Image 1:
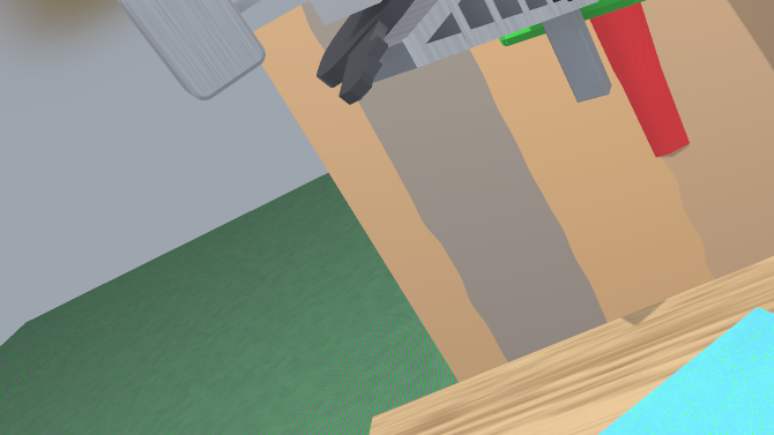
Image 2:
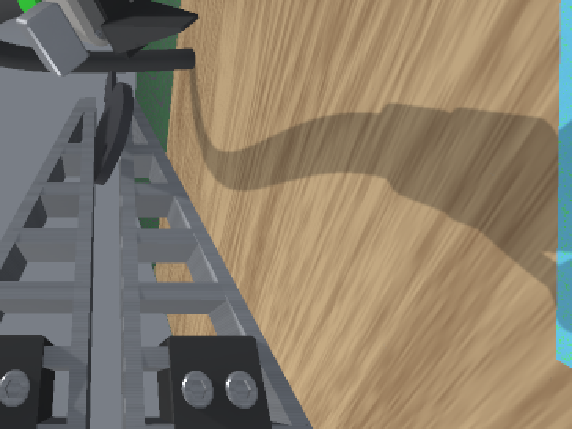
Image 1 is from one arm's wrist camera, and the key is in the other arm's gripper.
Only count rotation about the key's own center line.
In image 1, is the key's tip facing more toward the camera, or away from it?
Toward
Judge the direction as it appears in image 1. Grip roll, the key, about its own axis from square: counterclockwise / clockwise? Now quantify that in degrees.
Counterclockwise, 19.8 degrees
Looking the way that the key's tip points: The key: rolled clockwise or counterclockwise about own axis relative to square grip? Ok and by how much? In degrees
Clockwise, 19.8 degrees
